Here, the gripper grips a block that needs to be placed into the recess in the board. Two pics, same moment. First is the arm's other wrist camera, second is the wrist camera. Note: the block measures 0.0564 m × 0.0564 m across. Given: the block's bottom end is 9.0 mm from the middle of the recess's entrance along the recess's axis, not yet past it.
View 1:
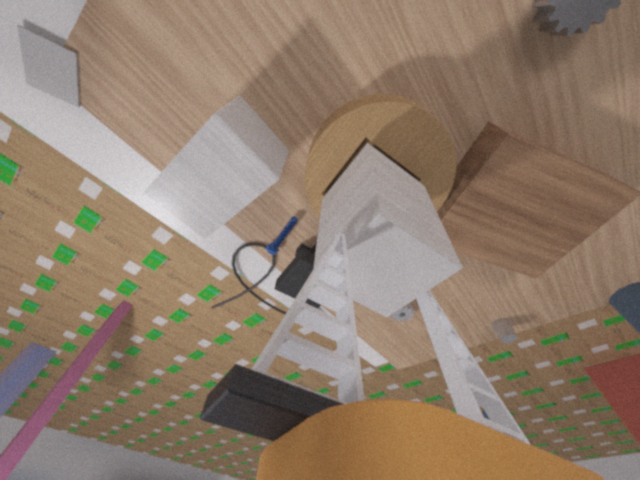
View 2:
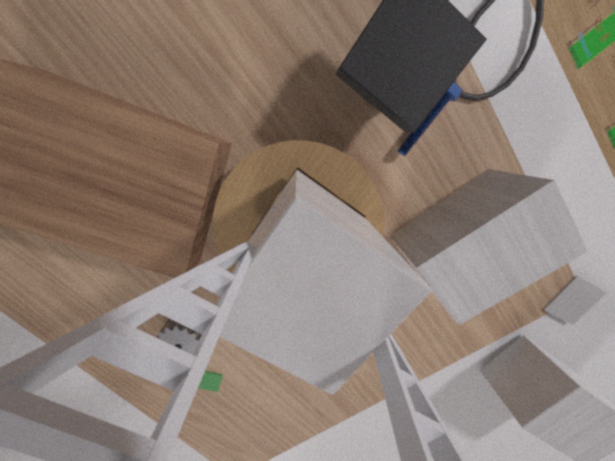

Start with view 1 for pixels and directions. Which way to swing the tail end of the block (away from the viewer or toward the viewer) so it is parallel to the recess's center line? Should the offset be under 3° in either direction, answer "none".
none

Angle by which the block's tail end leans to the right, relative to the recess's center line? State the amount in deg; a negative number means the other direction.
-2

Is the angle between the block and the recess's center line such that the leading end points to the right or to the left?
Right

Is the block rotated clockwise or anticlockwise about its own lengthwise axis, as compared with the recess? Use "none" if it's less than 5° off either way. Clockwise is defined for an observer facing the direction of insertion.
none

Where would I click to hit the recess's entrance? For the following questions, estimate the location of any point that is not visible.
(369, 187)

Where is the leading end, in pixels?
(371, 192)

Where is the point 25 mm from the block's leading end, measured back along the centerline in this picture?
(374, 209)

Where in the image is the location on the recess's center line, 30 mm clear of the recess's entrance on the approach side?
(374, 205)

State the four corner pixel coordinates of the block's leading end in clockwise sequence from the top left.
(367, 143), (422, 185), (374, 230), (323, 198)

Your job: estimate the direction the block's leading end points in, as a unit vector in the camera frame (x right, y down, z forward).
[0.07, -0.63, 0.77]

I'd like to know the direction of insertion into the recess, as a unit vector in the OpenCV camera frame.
[0.04, -0.61, 0.79]

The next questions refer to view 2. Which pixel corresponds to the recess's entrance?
(308, 225)

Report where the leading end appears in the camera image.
(307, 229)

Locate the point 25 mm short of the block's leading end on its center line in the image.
(309, 243)

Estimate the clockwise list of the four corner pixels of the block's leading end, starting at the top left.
(297, 171), (365, 219), (316, 280), (250, 239)

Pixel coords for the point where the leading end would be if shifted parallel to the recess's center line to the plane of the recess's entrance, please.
(307, 225)

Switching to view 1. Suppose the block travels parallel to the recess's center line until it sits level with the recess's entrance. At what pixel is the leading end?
(370, 186)
